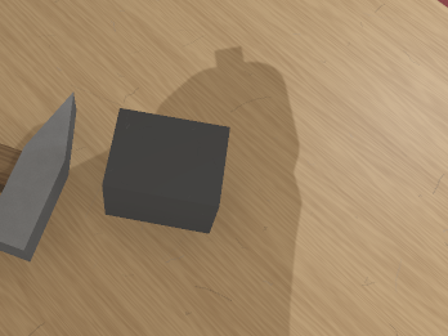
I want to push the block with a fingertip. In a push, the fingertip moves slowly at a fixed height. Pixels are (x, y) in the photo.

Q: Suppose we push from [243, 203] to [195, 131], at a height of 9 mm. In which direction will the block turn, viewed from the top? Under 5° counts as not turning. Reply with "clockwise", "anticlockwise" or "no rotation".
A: anticlockwise
